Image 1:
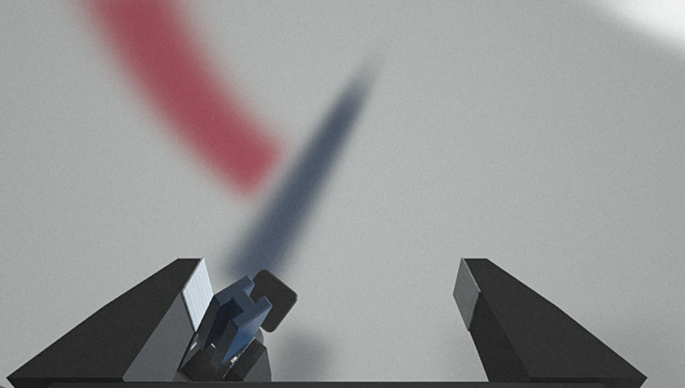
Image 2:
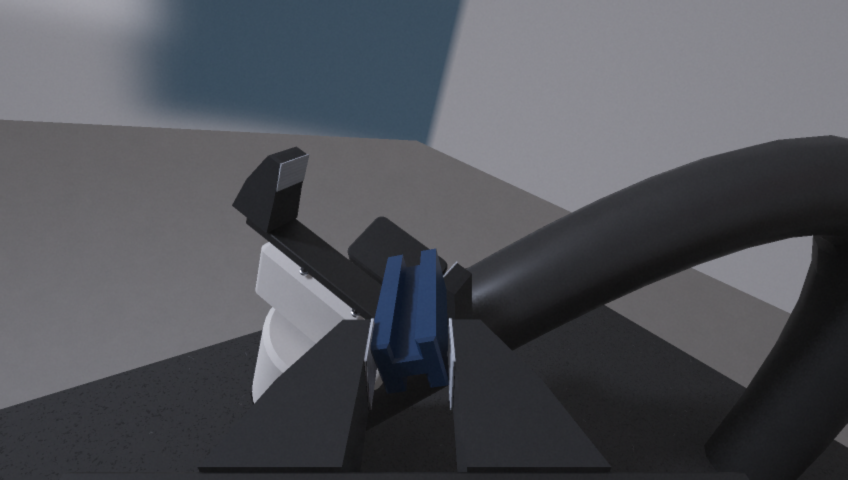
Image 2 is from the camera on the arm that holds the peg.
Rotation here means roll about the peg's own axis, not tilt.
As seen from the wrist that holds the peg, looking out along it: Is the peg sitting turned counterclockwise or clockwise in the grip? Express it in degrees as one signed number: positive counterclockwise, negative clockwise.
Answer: 13

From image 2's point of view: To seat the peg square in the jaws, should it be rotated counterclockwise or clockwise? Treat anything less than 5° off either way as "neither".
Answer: clockwise

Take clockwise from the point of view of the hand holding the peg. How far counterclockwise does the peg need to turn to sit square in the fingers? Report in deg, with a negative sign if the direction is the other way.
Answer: -13
